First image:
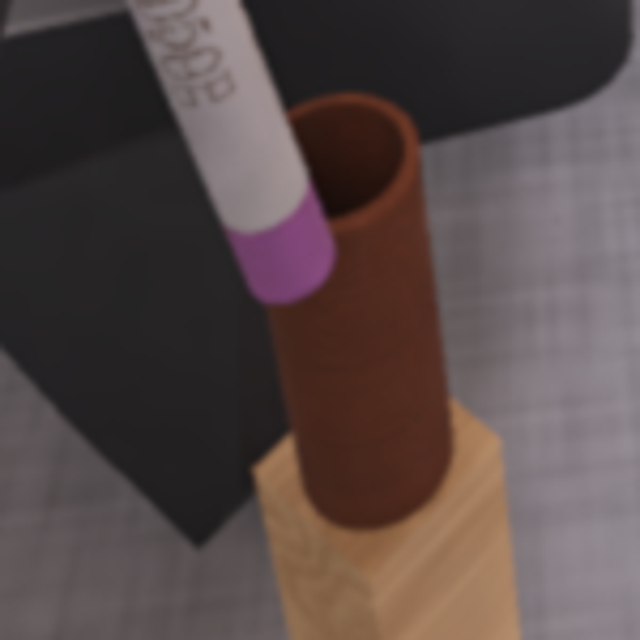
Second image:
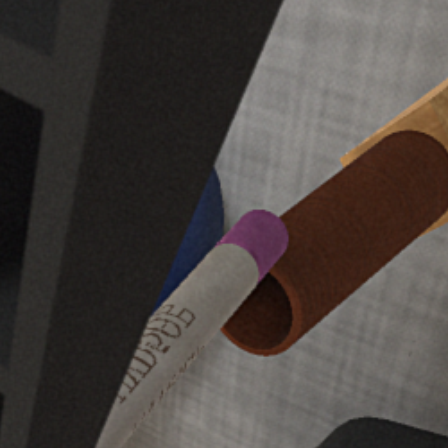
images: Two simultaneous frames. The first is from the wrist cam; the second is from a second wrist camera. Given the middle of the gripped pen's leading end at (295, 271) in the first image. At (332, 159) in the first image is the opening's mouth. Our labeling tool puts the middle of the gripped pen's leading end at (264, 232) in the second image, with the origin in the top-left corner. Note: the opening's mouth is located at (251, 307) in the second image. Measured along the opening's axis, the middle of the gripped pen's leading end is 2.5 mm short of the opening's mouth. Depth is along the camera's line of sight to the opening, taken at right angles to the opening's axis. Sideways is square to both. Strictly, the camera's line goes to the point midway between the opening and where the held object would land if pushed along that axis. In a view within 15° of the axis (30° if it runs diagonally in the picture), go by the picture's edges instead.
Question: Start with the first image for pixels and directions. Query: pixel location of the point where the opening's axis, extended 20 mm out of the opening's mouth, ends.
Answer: (310, 22)
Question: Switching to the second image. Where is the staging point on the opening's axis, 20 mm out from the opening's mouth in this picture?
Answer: (178, 366)
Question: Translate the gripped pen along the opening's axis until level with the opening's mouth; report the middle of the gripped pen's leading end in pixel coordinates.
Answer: (274, 225)
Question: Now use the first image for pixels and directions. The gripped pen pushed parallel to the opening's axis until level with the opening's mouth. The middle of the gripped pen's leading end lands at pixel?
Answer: (298, 288)
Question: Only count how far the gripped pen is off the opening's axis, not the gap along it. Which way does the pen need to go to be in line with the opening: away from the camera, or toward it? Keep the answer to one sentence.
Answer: It needs to go away from the camera.
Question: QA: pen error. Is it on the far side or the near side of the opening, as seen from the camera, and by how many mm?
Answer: Near side, 14.8 mm
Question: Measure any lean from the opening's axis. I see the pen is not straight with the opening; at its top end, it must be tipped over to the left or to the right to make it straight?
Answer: It must be tipped to the right.
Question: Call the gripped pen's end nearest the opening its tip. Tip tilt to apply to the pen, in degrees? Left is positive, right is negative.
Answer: +8°
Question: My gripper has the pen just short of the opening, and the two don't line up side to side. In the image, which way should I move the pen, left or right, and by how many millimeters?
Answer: Right, 5.4 mm
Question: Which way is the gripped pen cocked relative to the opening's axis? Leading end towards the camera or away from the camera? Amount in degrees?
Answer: 4° towards
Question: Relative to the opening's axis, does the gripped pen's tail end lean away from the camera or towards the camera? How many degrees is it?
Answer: 4° away
